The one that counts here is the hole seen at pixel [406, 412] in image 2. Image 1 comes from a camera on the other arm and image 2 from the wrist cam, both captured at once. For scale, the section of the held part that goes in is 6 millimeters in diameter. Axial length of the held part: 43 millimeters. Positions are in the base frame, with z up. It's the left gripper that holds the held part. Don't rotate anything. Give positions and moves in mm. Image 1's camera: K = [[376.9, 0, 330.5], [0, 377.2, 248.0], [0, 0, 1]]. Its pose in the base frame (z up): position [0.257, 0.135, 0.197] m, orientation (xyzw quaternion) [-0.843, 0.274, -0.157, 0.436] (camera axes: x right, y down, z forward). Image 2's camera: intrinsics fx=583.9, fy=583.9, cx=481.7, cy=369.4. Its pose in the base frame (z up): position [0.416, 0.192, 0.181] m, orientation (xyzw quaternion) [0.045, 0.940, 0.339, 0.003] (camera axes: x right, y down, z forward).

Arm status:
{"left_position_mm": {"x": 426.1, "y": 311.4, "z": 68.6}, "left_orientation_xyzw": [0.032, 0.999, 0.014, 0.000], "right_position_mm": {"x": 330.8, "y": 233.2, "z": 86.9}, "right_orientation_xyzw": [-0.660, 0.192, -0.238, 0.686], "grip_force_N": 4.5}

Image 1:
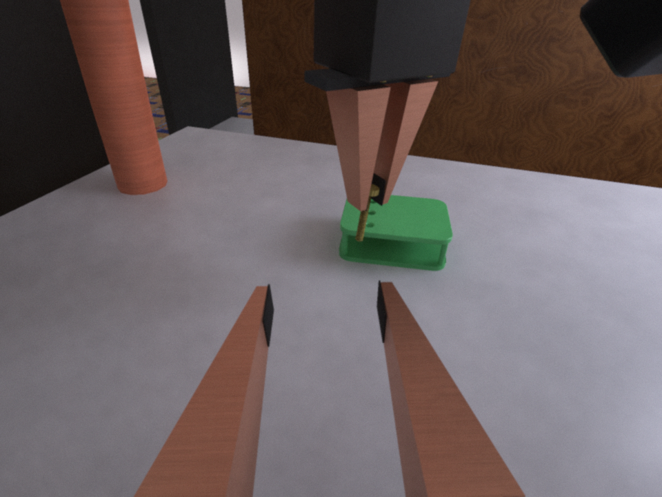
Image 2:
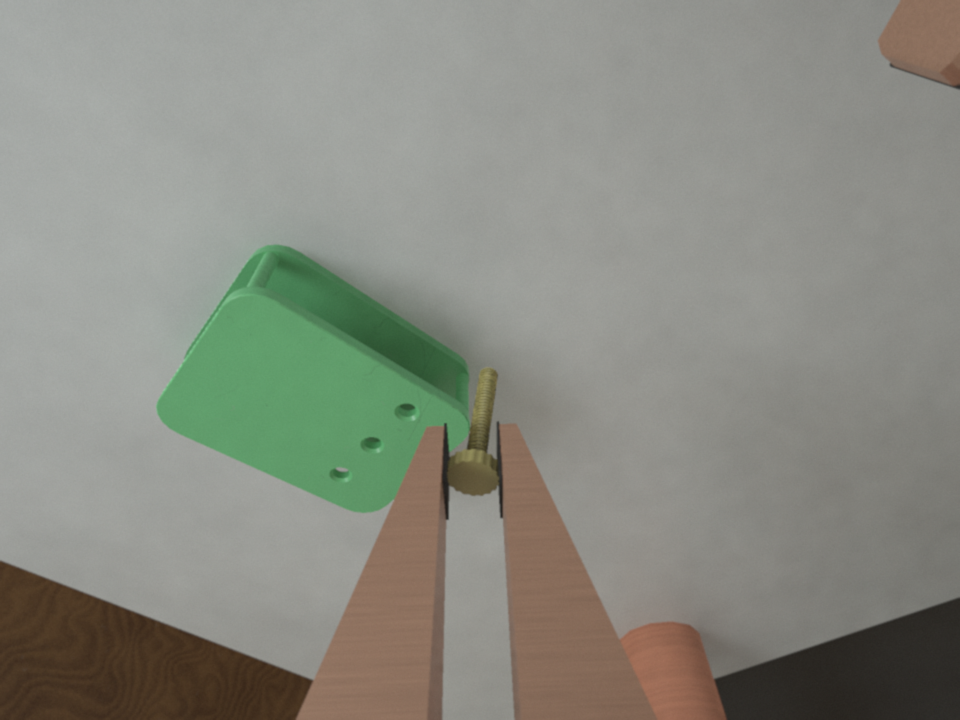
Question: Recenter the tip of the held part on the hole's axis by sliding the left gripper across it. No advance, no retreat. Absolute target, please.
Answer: {"x": 456.6, "y": 332.8, "z": 68.6}
